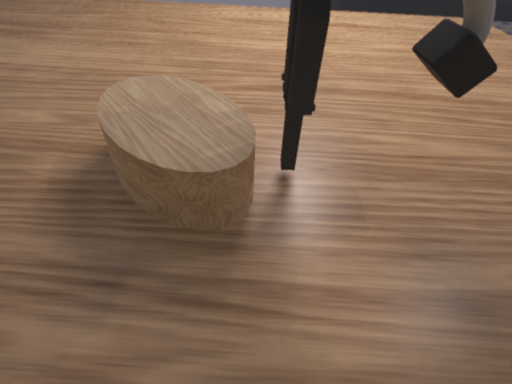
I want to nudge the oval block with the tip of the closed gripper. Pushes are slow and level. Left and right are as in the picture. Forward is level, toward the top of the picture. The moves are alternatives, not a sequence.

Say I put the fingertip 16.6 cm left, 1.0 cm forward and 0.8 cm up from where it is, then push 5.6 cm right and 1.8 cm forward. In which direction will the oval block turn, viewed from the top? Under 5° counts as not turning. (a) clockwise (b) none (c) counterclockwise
a

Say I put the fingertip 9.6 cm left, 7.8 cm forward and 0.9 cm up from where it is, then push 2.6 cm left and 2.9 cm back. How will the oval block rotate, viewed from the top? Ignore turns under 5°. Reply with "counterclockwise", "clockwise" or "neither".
counterclockwise

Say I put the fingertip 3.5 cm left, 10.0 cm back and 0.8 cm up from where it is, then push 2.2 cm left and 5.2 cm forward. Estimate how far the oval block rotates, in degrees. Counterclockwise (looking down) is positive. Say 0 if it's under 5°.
0
